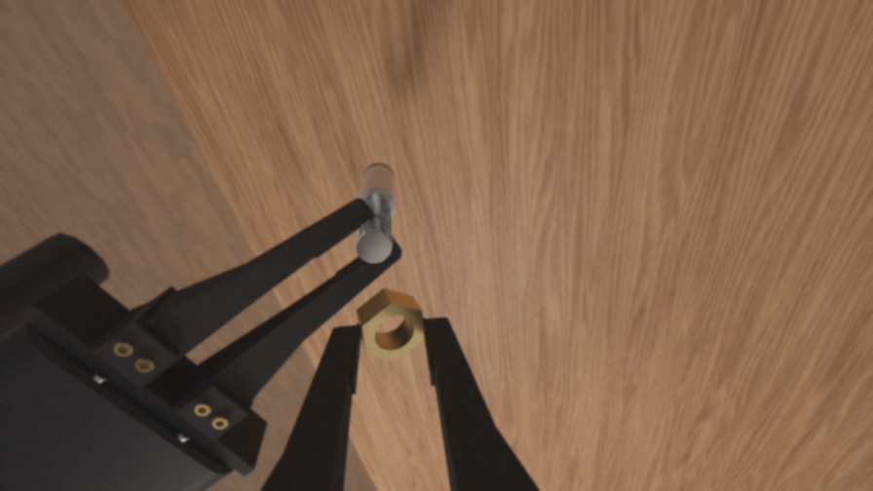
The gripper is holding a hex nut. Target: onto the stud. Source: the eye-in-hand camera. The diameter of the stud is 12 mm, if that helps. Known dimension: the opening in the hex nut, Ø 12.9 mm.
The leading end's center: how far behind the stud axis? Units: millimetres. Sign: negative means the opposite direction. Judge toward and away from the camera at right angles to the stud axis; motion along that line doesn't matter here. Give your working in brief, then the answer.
Leading end at [386, 316], stud at [373, 247]
Gap along the axis ≈ 4.9 mm
Pushed straight on, it lands at [386, 308]
Its miss has a component of 60.6 px away from the viewer
Scale that way ≈ 2.65 px/mm
Offset = 60.6 / 2.65 = 22.9 mm
Final answer: 22.9
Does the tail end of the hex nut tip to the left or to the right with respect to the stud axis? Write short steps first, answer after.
Leading end at [386, 316]
10 mm back along its center line: [394, 332]
If it were straight, that would be at [386, 333]
The difference has a component of 8.1 px to the right
At about 3.21 px/mm, that's 8.1 / 3.21 = 2.5 mm
Its tail end leans asin(2.5 / 10) = 14° that way, so its leading end points to the left
Final answer: right
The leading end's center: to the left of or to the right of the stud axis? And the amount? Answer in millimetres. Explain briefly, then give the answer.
Leading end at [386, 316], stud at [373, 247]
Gap along the axis ≈ 4.9 mm
Pushed straight on, it lands at [386, 308]
Its miss has a component of 14.6 px to the right
Scale that way ≈ 3.0 px/mm
Offset = 14.6 / 3.0 = 4.9 mm
Final answer: 4.9 mm right
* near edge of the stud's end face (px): [374, 231]
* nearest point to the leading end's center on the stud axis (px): [373, 253]
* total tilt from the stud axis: 15 degrees
